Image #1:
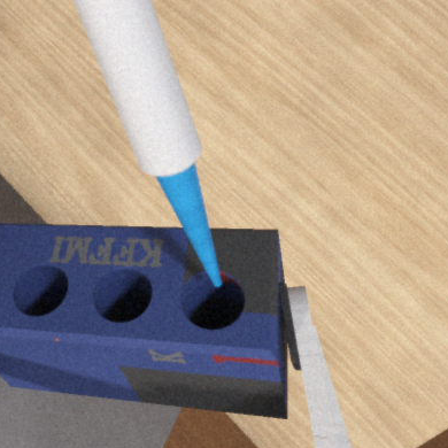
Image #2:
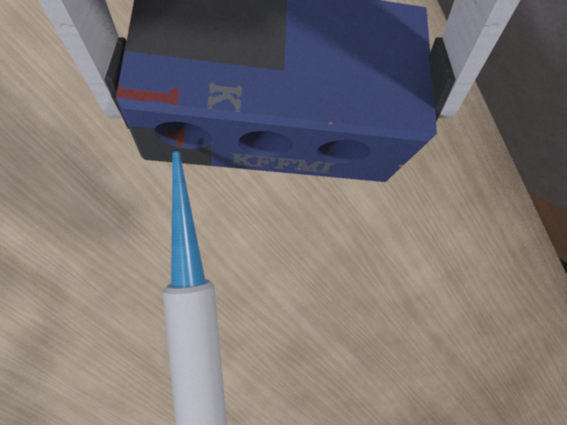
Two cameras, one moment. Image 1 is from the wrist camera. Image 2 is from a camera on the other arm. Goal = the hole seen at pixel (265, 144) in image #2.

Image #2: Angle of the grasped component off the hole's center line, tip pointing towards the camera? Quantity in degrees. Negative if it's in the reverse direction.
19
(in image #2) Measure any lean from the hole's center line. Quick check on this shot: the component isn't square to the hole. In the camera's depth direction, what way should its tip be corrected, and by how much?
Away from the camera, 19°
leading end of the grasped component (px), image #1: (217, 283)
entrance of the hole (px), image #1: (122, 293)
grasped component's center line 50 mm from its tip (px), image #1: (139, 71)
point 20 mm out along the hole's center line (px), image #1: (98, 247)
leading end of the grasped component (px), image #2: (176, 152)
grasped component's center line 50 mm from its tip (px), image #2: (195, 361)
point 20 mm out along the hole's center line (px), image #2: (261, 224)
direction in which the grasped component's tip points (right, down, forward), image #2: [-0.08, -1.00, -0.04]
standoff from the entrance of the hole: 3.5 mm
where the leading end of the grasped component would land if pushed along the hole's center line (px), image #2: (177, 138)
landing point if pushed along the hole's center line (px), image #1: (219, 291)
